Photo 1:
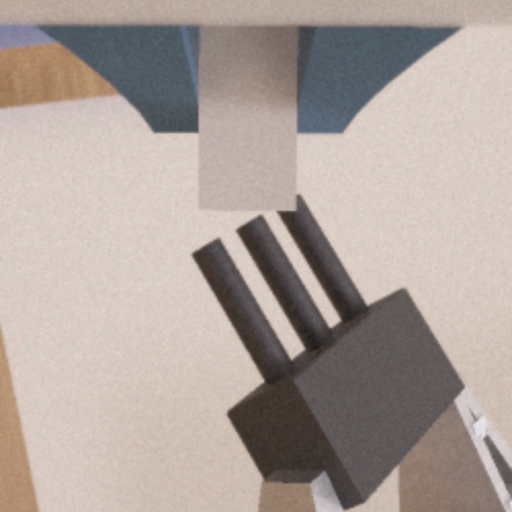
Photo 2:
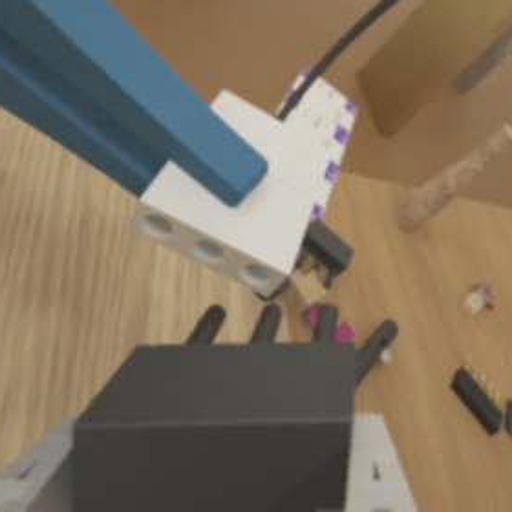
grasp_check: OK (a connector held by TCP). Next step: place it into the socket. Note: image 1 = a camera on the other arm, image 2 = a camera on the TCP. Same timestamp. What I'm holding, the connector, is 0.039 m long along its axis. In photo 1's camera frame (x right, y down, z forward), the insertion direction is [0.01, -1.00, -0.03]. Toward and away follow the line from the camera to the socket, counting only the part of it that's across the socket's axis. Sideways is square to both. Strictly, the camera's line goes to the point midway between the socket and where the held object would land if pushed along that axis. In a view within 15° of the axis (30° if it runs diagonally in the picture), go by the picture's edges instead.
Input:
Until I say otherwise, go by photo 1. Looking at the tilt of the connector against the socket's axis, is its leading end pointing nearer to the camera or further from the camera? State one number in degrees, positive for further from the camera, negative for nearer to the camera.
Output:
9.7
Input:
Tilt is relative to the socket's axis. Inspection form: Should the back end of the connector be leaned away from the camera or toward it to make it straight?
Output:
The back end should be leaned 9.7° away from the camera.
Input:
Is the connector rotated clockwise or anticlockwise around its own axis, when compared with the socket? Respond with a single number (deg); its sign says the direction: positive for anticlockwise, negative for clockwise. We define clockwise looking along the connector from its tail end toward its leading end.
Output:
33.9
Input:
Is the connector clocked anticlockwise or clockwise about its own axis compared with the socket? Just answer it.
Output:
Anticlockwise
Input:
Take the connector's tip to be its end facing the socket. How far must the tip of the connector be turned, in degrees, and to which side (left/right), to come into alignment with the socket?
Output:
31.1 degrees, right
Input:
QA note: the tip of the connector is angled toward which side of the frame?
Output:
Left
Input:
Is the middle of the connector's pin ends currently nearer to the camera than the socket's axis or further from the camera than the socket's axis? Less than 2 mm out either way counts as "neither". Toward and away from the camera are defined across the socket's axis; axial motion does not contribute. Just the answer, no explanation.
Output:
Further
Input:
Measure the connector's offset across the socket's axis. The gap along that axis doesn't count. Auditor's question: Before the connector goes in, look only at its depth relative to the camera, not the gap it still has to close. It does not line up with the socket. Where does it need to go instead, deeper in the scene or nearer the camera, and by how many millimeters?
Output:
Nearer the camera, 18.4 mm
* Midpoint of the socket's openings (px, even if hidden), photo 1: [247, 193]
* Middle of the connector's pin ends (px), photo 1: [248, 221]
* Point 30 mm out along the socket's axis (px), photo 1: [246, 416]
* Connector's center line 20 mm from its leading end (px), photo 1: [317, 338]
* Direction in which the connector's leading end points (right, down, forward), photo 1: [-0.51, -0.85, 0.13]
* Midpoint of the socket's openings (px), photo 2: [207, 251]
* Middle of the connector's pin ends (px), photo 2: [271, 313]
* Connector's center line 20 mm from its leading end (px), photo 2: [249, 374]
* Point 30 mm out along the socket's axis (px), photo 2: [126, 403]
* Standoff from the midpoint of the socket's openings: 6.3 mm
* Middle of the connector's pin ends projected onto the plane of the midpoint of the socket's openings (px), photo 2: [281, 287]
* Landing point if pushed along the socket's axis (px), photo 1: [248, 179]
